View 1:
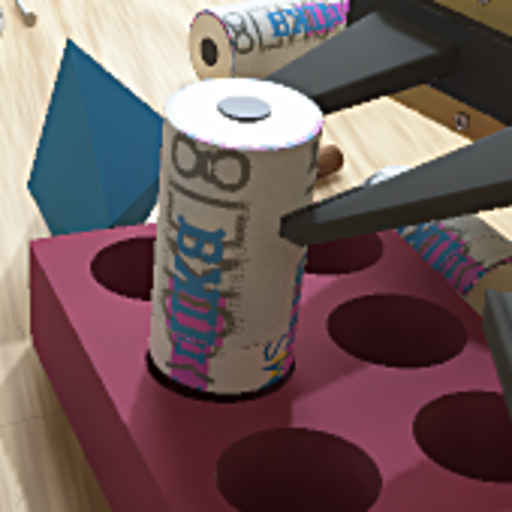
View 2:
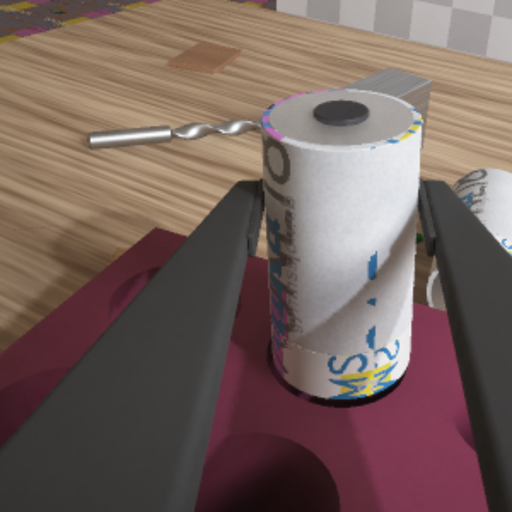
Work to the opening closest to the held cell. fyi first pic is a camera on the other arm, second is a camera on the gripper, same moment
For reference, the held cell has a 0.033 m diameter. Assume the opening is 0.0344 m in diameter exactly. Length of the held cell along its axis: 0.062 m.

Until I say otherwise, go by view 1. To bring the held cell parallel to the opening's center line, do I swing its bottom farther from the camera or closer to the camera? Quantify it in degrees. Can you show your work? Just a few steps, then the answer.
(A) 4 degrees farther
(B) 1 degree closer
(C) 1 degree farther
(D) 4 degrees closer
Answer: Bottom at (221, 349)
50 mm back along its center line: (239, 158)
If it were straight, that would be at (230, 150)
The difference has a component of 6.2 px closer to the camera
At about 1.97 px/mm, that's 6.2 / 1.97 = 3.1 mm
Its top leans asin(3.1 / 50) = 4° that way, so its bottom points farther from the camera
=> D
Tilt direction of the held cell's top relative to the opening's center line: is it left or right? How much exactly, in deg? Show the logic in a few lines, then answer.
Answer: Bottom at (221, 349)
50 mm back along its center line: (239, 158)
If it were straight, that would be at (230, 150)
The difference has a component of 9.4 px right
At about 4.74 px/mm, that's 9.4 / 4.74 = 2.0 mm
Its top leans asin(2.0 / 50) = 2° that way, so its bottom points left
=> 2 degrees right
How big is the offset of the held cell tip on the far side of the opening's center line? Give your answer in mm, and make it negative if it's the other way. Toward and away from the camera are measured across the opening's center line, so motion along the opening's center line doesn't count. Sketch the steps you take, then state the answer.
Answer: View 1: bottom at (221, 349), opening at (220, 360)
View 2: bottom at (341, 350), opening at (337, 354)
Let g be the gap along the axis, d the offset away from view 1's camera, and s the offset to the right in view 1
s ≈ 0.1 mm
In view 1 it looks 2.5 mm out along the axis: 0.84 g + 0.54 d = 2.5
In view 2 it looks 1.0 mm out along the axis: 0.75 g - 0.43 d - 0.51 s = 1.0
Solving: g = 2.1 mm, d = 1.3 mm
=> 1.3
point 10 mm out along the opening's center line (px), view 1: (221, 323)
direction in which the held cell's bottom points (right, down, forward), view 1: [-0.09, 0.85, 0.52]
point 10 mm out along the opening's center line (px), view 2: (340, 321)
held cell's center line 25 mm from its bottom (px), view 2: (341, 263)
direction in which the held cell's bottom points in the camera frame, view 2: [0.00, 0.91, 0.42]
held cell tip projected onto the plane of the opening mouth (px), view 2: (340, 357)
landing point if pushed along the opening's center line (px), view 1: (220, 357)
